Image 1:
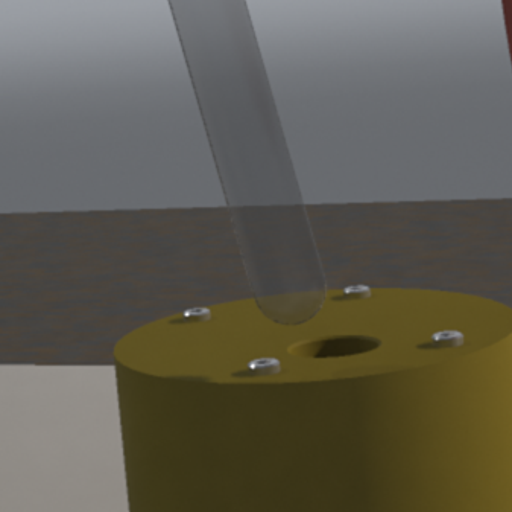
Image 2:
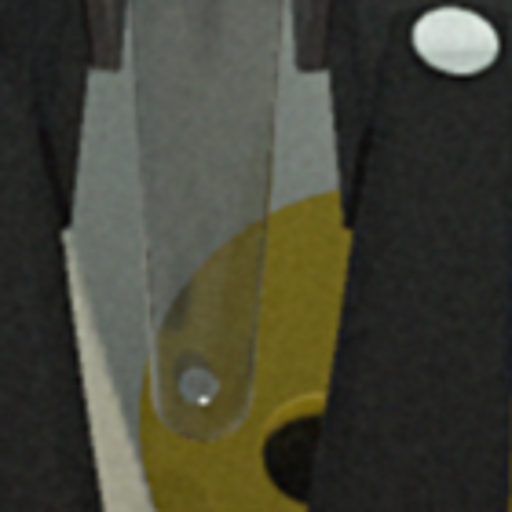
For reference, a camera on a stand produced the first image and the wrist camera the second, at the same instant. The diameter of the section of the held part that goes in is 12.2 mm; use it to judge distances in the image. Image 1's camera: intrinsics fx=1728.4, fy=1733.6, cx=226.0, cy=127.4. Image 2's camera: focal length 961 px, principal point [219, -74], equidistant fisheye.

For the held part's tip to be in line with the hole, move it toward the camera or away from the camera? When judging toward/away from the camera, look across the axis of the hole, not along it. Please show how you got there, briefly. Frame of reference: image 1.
Image 1: bottom at [299, 322], hole at [334, 346]
Image 2: bottom at [202, 415], hole at [321, 450]
Let g be the gap along the axis, d the offset away from image 1's camera, and s the offset to the right in image 1
s ≈ -5.5 mm
In image 1 it looks 4.2 mm out along the axis: 0.97 g + 0.23 d = 4.2
In image 2 it looks -15.5 mm across the axis (right is positive): 0.85 d + 0.52 s = -15.5
Solving: g = 7.9 mm, d = -14.9 mm
Final answer: away
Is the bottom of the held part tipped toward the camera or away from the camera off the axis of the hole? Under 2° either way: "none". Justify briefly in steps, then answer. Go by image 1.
If it were straight, the held part would be seen about 78° from end-on
It's seen about 81° from end-on
Its top leans 81 - 78 = 3° away from the camera, so its bottom points toward the camera
Final answer: toward
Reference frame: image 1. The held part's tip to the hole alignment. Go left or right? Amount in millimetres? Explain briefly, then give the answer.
Bottom at [299, 322], hole at [334, 346]
Gap along the axis ≈ 7.8 mm
Pushed straight in, it lands at [303, 369]
Its miss has a component of 32.5 px left
Scale that way ≈ 5.9 px/mm
Offset = 32.5 / 5.9 = 5.5 mm
Final answer: right, 5.5 mm
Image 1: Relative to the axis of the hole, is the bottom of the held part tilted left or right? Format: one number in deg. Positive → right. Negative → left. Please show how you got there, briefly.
Bottom at [299, 322]
50 mm back along its center line: [215, 30]
If it were straight, that would be at [273, 19]
The difference has a component of 59.0 px left
At about 6.13 px/mm, that's 59.0 / 6.13 = 9.6 mm
Its top leans asin(9.6 / 50) = 11° that way, so its bottom points right
Final answer: +11
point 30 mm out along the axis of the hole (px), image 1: [319, 175]
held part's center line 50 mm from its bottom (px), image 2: [205, 138]
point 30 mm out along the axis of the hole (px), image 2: [347, 375]
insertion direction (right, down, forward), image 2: [0.00, 0.73, 0.69]
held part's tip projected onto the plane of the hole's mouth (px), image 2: [203, 432]
